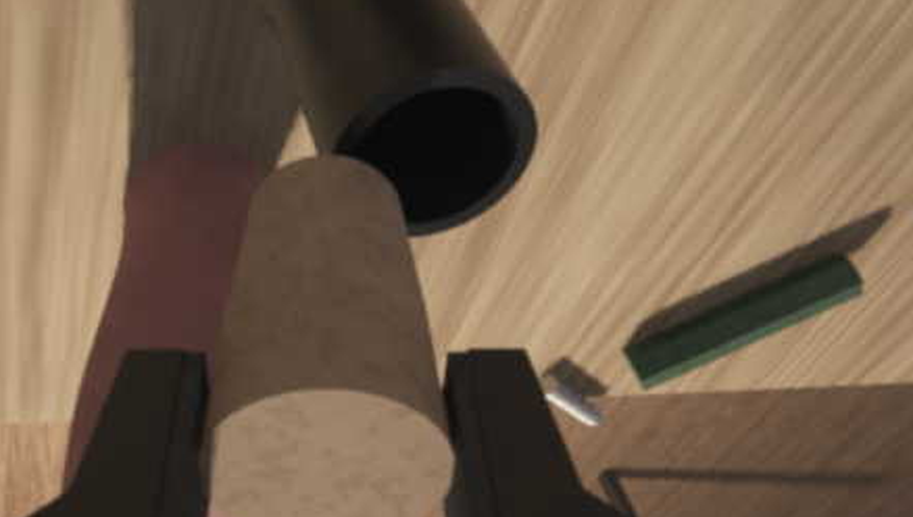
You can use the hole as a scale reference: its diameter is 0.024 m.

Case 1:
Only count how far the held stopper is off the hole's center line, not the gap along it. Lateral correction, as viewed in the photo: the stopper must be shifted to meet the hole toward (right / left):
Right

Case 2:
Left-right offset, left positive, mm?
16.4 mm

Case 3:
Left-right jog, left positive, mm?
-16.4 mm

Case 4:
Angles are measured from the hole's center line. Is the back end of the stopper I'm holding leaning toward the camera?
Yes.

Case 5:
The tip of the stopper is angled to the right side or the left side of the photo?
It is angled to the right side.

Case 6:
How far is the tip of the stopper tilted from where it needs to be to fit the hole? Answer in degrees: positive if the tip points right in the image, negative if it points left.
+10.0°
